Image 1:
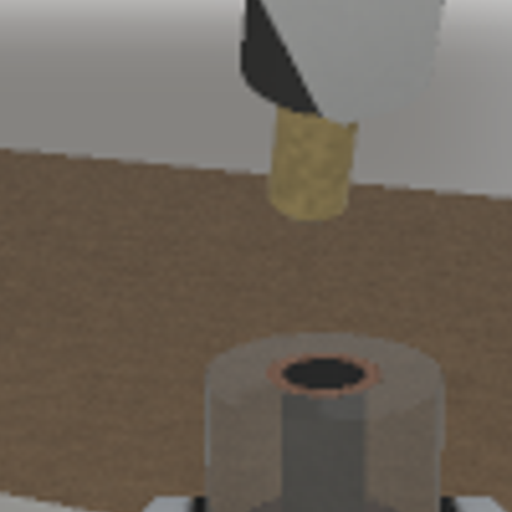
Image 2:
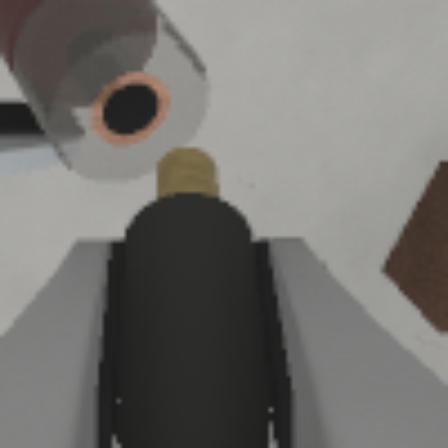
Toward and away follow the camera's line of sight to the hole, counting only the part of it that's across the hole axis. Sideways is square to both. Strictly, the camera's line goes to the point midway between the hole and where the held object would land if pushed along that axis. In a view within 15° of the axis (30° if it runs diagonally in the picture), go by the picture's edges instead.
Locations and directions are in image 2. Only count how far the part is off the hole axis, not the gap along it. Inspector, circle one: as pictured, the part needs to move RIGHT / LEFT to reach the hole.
Left
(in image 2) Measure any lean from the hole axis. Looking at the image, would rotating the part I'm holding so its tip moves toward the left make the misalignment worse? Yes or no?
No
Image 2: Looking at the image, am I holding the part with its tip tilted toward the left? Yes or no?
No
